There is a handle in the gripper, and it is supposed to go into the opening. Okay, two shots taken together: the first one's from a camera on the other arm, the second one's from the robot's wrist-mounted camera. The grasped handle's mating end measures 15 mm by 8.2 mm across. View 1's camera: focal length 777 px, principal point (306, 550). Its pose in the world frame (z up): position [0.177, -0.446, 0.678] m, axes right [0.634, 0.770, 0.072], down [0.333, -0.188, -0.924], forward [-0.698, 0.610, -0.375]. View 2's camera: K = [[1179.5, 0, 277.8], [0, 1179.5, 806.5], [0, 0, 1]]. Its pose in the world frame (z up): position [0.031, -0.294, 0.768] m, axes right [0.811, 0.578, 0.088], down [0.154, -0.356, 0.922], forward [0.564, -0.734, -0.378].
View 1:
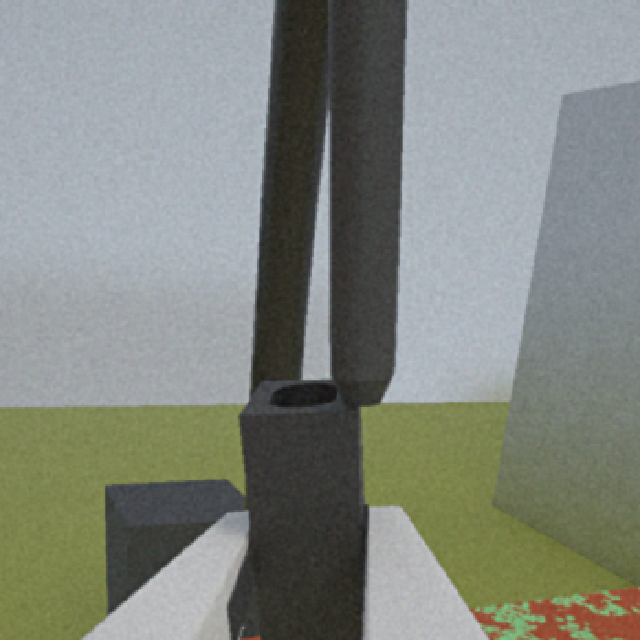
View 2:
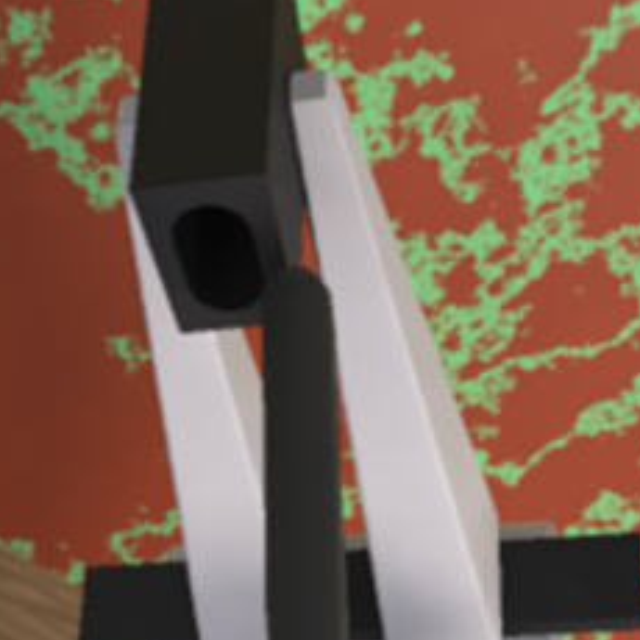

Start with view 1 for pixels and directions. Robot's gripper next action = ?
Tilt the handle's rear end 3 degrees to the left, pivoting on its leading end. Roll it 3 degrees anticlockwise, as seen from its rear end. Move the handle 8.0 mm to the left and 6.4 mm further from the camera. Then guide it straight in.
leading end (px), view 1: (363, 398)
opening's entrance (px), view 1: (304, 394)
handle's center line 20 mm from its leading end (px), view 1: (365, 236)
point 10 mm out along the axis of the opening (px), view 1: (299, 321)
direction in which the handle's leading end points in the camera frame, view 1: [0.02, 0.91, 0.42]
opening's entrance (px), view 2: (219, 261)
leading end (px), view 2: (298, 293)
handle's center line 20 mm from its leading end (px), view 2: (302, 436)
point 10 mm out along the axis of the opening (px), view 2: (214, 331)
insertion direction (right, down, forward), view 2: [0.04, -0.94, 0.33]
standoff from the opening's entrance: 0.3 mm
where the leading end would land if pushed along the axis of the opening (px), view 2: (299, 291)
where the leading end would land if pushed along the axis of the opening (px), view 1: (363, 401)
